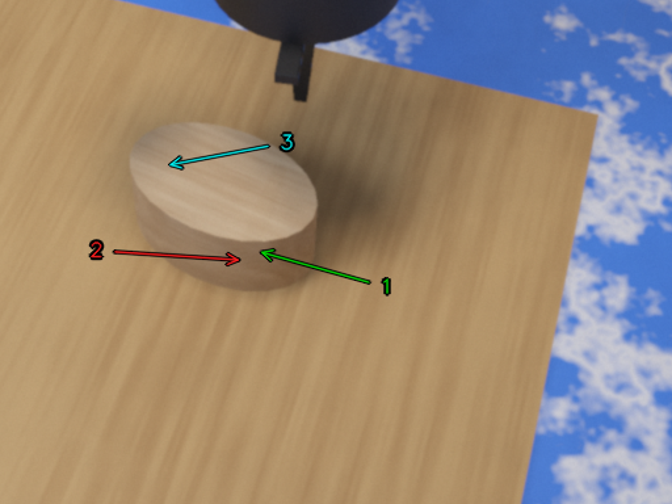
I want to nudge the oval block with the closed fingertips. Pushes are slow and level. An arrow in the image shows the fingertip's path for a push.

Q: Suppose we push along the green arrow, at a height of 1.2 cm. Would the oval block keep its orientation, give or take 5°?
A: No
